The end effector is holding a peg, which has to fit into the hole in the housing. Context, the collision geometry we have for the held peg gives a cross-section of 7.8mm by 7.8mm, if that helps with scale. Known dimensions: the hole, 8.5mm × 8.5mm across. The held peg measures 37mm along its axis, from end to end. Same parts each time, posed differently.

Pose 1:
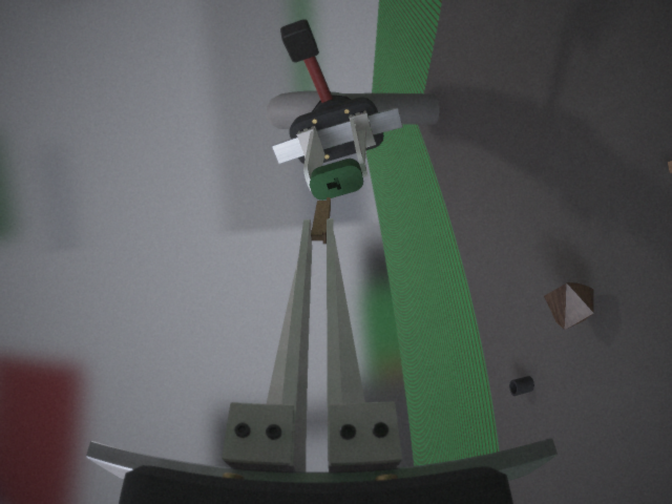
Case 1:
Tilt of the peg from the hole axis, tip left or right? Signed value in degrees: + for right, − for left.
+1.8
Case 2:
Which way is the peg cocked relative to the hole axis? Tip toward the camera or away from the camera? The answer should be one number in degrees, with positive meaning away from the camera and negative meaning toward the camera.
-4.4
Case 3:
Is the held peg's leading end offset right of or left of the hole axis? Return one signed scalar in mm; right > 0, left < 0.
-5.2
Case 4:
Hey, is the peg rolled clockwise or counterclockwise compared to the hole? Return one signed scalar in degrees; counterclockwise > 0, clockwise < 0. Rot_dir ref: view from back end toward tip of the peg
-16.6
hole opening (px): (333, 184)
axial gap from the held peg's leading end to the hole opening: 25.5 mm

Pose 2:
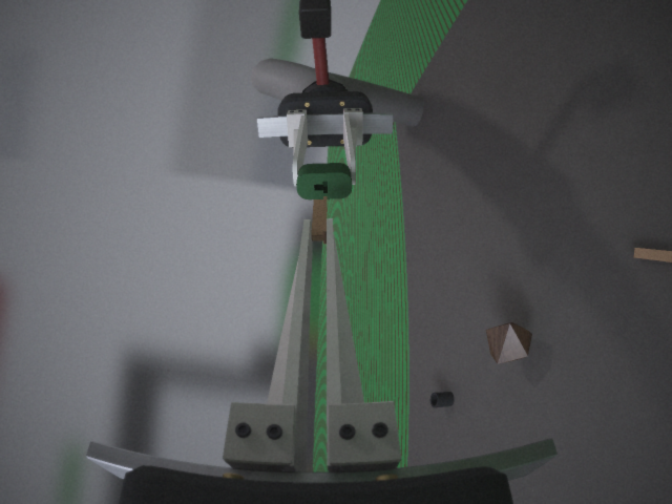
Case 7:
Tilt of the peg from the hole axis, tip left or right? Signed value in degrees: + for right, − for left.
0.0
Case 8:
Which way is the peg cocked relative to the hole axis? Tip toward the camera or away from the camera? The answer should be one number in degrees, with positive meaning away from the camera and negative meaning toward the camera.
0.0
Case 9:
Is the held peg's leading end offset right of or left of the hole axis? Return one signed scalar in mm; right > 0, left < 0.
0.0
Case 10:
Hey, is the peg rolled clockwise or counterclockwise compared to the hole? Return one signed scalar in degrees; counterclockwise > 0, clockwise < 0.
0.0
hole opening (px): (320, 187)
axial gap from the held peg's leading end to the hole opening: 18.4 mm

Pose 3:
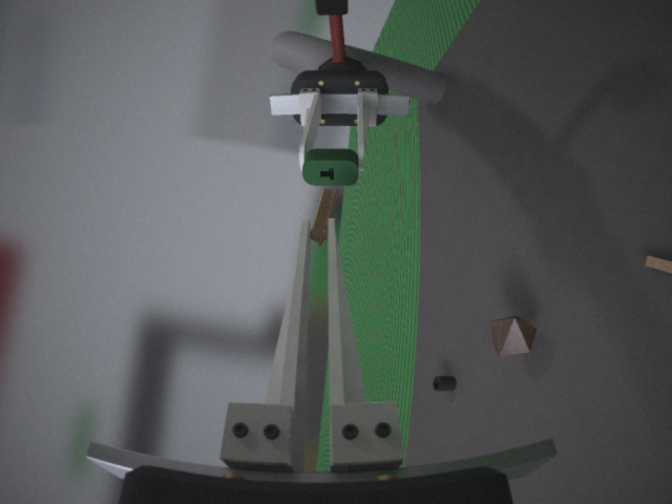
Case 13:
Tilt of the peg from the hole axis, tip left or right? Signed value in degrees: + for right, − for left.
+5.3
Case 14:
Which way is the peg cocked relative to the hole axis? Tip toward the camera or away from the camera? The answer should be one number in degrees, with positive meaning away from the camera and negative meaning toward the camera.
-8.9
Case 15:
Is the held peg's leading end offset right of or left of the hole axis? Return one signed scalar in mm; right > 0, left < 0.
+3.0
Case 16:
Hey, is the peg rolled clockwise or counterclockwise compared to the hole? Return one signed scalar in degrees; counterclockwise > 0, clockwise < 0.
-25.8
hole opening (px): (326, 174)
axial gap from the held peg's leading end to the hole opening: 20.7 mm

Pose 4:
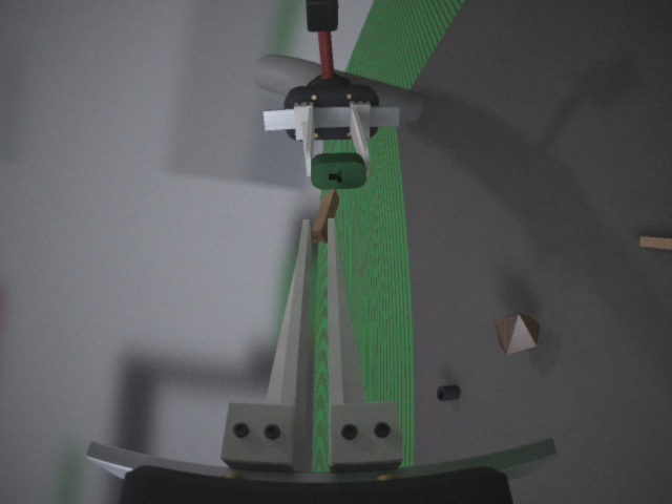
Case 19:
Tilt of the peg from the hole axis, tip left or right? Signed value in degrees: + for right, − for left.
+13.7
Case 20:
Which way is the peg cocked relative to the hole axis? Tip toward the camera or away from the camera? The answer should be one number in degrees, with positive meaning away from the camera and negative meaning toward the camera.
-8.9
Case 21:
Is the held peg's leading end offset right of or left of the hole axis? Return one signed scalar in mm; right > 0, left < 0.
-3.2
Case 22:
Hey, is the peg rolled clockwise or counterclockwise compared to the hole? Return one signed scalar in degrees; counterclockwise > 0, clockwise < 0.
+21.3
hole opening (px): (335, 176)
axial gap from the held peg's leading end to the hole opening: 21.1 mm
